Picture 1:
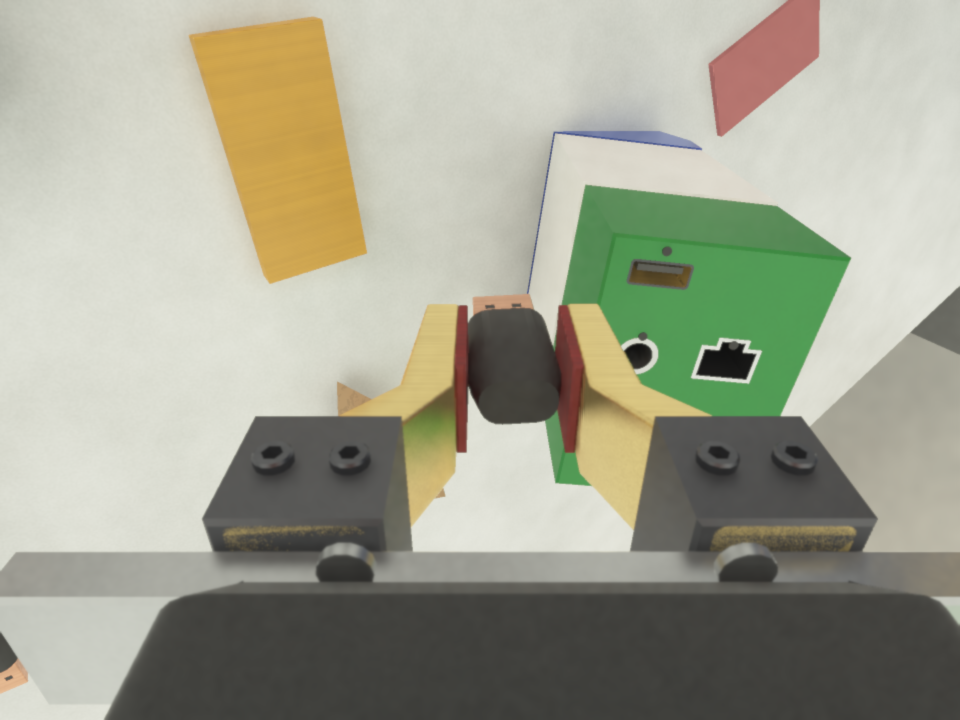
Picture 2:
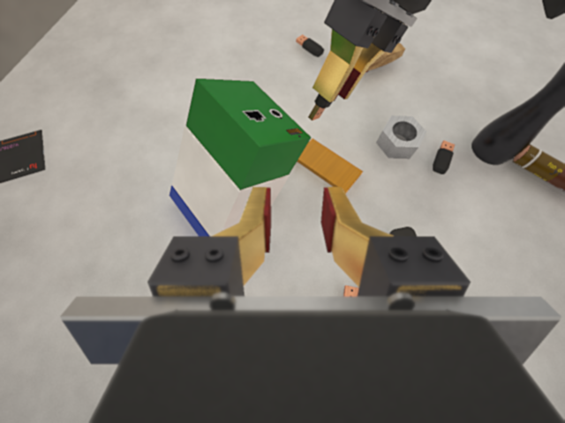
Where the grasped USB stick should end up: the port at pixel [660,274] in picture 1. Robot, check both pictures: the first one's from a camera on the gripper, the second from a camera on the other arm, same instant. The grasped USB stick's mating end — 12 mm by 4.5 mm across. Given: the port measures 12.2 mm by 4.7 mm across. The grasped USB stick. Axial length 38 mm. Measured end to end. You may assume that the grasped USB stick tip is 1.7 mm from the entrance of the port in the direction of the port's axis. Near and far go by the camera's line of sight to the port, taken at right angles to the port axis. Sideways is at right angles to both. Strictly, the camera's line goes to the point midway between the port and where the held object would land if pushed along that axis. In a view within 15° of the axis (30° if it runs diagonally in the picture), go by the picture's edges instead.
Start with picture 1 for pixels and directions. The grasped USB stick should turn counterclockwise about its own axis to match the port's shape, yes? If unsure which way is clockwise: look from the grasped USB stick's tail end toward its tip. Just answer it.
No

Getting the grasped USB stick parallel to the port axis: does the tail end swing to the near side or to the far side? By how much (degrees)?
1.2° to the far side

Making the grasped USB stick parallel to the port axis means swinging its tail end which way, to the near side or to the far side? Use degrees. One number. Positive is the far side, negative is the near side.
1.2

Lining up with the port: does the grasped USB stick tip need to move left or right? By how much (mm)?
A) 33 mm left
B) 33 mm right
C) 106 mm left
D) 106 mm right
B

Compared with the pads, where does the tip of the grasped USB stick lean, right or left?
Left
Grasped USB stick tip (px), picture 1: x=501, y=304
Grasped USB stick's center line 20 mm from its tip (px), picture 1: x=509, y=349
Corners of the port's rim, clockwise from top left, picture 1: x=633, y=260, x=692, y=266, x=685, y=287, x=628, y=282
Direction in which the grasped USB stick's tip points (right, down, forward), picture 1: [-0.04, -0.48, 0.87]
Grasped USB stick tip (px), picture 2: x=313, y=117
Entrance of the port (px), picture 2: x=294, y=131
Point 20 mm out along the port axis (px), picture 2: x=308, y=105
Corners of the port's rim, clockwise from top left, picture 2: x=286, y=130, x=297, y=128, x=302, y=132, x=290, y=134
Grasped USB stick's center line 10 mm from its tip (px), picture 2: x=320, y=106
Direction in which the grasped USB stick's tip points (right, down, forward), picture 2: [-0.42, 0.59, 0.69]
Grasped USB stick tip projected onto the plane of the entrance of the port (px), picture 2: x=312, y=119
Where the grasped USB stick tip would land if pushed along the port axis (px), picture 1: x=501, y=301
